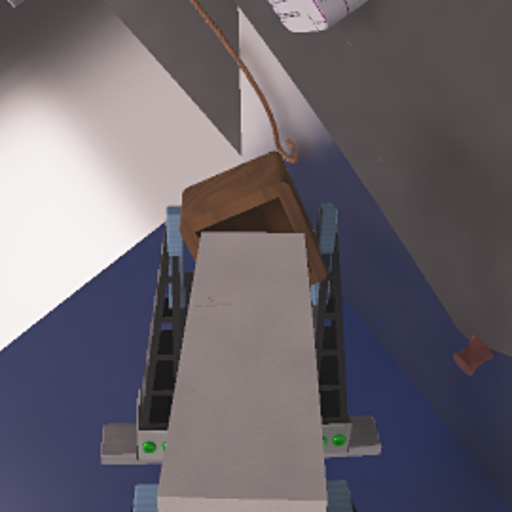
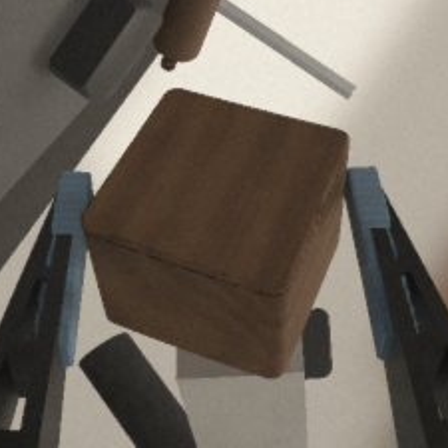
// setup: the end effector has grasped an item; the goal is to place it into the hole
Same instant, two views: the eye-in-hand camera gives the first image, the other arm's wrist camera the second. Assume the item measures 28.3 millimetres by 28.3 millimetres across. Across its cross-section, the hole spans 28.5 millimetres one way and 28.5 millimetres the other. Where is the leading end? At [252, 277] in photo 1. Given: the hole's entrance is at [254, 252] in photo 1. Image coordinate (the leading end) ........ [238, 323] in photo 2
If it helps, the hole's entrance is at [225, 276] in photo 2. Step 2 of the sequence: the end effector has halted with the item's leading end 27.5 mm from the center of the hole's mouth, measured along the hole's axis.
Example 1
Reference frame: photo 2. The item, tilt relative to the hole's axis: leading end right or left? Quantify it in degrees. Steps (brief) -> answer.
Leading end at [238, 323]
50 mm back along its center line: [253, 415]
If it were straight, that would be at [241, 411]
The difference has a component of 11.8 px right
At about 3.63 px/mm, that's 11.8 / 3.63 = 3.3 mm
Its rear end leans asin(3.3 / 50) = 4° that way, so its leading end points left
Answer: Left, 4°
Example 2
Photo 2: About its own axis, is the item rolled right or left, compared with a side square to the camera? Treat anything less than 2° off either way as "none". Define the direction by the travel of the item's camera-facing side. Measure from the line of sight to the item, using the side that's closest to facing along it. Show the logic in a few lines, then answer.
Across its leading end, its midline runs from [177, 326] to [300, 318]
Square to the camera, that would run from [177, 332] to [299, 312]
So it's rolled about 7° left
Answer: Left
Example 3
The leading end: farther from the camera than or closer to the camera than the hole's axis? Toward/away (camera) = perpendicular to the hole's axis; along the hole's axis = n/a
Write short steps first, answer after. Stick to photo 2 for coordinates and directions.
Leading end at [238, 323], hole at [225, 276]
Gap along the axis ≈ 27.5 mm
Pushed straight in, it lands at [235, 255]
Its miss has a component of 20.7 px farther from the camera
Scale that way ≈ 4.01 px/mm
Offset = 20.7 / 4.01 = 5.2 mm
Answer: Farther
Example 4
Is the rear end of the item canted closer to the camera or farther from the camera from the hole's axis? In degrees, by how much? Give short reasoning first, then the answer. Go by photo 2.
Leading end at [238, 323]
50 mm back along its center line: [253, 415]
If it were straight, that would be at [241, 411]
The difference has a component of 4.1 px closer to the camera
At about 3.16 px/mm, that's 4.1 / 3.16 = 1.3 mm
Its rear end leans asin(1.3 / 50) = 1° that way, so its leading end points farther from the camera
Answer: Closer, 1°
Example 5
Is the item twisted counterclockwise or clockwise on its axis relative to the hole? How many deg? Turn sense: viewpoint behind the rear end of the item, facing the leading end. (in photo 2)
Clockwise, 24°
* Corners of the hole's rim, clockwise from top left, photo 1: [194, 232], [278, 196], [312, 272], [231, 304]
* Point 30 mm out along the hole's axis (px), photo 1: [260, 298]
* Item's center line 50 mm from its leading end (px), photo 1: [248, 383]
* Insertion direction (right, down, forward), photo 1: [0.01, -0.47, 0.88]
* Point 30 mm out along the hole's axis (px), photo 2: [229, 348]
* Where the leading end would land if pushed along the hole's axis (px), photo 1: [248, 237]
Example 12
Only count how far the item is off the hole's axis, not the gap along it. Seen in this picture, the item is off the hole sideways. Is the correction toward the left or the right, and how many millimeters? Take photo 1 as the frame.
Toward the right, 1.5 mm
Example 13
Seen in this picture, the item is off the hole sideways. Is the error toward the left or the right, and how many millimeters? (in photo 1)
Toward the left, 1.5 mm
